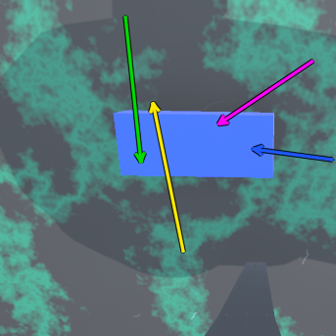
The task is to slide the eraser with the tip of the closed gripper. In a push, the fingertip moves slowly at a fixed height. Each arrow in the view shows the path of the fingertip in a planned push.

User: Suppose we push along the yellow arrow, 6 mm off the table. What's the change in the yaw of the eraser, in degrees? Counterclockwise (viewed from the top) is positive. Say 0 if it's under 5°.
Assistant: -47
